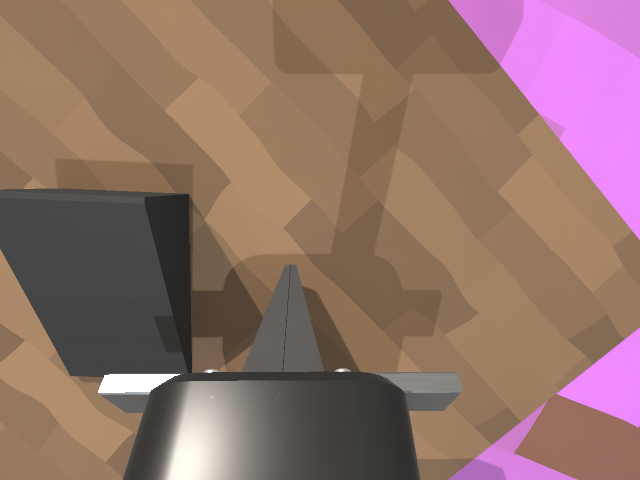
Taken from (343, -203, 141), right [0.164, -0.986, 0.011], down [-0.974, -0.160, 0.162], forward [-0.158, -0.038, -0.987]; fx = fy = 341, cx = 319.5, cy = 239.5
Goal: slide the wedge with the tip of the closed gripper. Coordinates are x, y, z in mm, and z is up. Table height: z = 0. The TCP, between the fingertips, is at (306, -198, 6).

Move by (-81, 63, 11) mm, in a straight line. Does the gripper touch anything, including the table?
No.
